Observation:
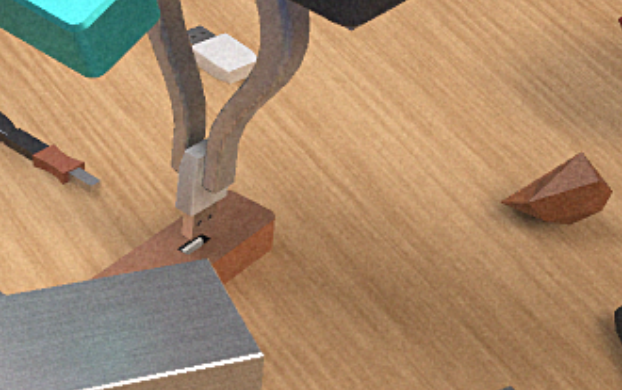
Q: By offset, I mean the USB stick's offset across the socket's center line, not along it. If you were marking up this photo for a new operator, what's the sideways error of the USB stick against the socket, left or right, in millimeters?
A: Right, 1.0 mm
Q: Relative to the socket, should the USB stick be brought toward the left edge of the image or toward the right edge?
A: It should be brought toward the left edge.
